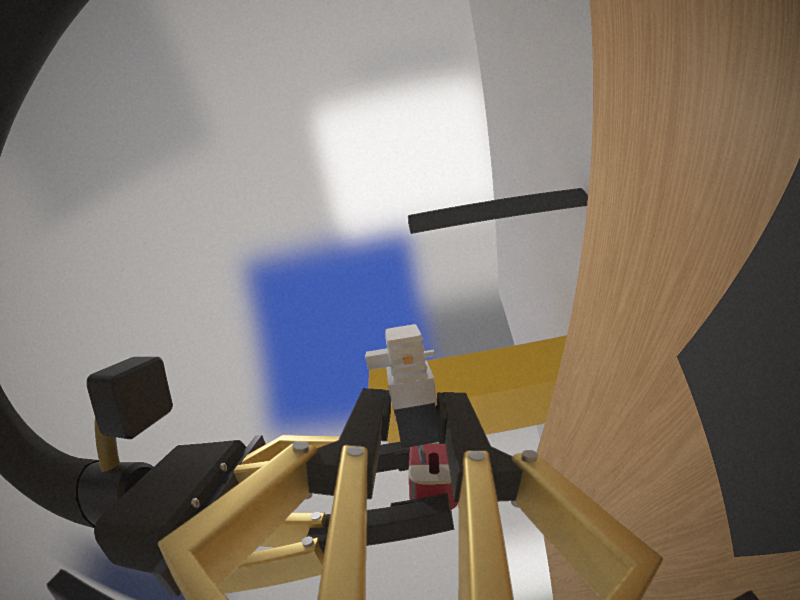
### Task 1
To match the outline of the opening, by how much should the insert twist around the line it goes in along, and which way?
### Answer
Clockwise, 7°.

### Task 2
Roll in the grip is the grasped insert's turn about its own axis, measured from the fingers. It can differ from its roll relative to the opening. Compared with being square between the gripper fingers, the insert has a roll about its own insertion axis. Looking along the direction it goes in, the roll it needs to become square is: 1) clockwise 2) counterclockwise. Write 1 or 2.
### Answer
1

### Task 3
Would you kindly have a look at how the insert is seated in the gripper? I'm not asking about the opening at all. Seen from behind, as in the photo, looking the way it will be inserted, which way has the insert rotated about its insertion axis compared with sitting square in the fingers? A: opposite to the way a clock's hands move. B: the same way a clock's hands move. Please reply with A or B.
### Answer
A

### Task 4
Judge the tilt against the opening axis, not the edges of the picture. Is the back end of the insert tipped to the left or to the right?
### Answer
left

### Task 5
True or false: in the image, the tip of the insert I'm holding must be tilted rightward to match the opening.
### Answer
False

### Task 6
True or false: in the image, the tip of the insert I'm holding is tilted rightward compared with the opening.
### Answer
True

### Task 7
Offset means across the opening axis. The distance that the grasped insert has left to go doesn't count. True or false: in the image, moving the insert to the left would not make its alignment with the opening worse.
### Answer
False

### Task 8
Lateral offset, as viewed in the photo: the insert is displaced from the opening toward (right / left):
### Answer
Left
